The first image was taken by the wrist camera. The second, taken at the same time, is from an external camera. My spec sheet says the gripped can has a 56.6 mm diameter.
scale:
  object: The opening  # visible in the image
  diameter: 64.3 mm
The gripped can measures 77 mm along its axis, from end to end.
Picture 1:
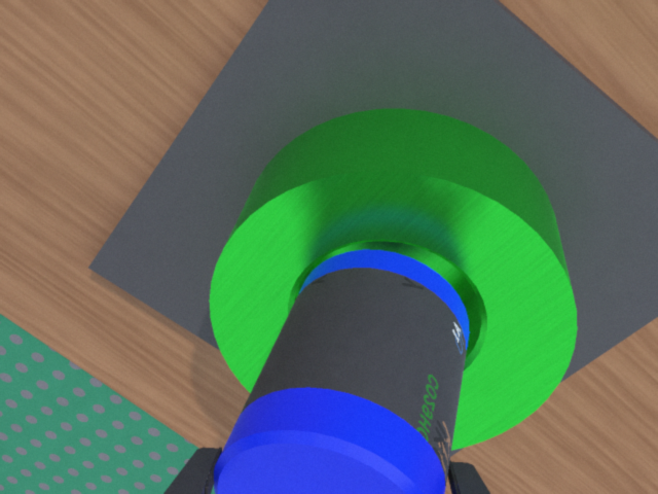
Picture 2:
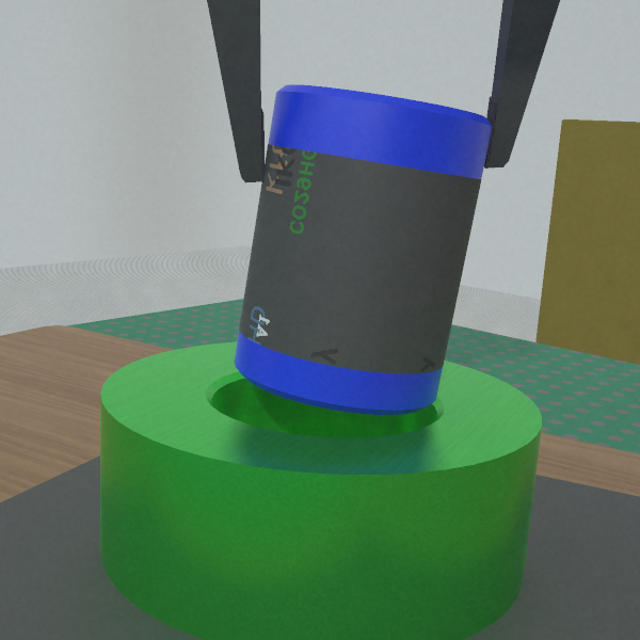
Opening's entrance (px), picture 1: [385, 322]
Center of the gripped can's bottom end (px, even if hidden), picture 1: [382, 318]
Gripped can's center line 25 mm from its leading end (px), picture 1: [365, 370]
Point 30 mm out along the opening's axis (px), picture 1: [377, 386]
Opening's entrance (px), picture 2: [324, 397]
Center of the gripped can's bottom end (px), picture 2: [333, 383]
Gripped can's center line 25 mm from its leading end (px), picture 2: [349, 296]
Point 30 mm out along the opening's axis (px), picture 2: [330, 294]
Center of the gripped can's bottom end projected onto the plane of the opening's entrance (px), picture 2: [332, 404]
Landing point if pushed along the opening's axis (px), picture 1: [383, 306]

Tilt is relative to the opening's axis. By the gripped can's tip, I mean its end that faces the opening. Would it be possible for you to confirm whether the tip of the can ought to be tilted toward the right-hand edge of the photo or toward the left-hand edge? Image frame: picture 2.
It ought to be tilted toward the right-hand edge.

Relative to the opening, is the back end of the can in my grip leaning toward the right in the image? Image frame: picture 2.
Yes

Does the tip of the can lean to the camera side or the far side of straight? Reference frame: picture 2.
It leans to the camera side, by 2°.

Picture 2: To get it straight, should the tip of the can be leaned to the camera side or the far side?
Lean it 2° to the far side.

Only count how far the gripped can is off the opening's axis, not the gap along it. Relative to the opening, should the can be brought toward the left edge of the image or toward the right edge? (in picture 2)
It should be brought toward the left edge.

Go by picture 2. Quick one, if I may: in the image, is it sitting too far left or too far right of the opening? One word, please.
right

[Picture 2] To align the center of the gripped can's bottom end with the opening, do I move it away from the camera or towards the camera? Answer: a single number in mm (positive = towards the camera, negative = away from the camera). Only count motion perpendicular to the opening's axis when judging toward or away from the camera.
-6.7

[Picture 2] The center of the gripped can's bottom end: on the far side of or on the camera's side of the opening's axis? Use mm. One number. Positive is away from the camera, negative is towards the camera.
-6.7

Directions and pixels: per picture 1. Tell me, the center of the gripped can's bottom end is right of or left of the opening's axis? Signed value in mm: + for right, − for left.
-1.2

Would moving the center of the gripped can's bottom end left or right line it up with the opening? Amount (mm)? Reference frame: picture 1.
1.2 mm right
